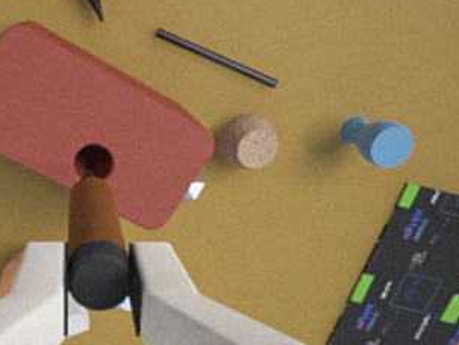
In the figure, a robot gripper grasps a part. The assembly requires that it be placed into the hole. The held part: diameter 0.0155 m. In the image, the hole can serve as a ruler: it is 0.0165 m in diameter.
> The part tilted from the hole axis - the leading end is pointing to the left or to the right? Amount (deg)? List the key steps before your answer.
Leading end at [88, 171]
50 mm back along its center line: [93, 215]
If it were straight, that would be at [93, 215]
The difference has a component of 0.0 px to the right
At about 3.17 px/mm, that's 0.0 / 3.17 = 0.0 mm
Its rear end leans asin(0.0 / 50) = 0° that way
Answer: 0°
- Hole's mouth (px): [93, 164]
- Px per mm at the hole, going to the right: 2.4
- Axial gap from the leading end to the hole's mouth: 13.4 mm
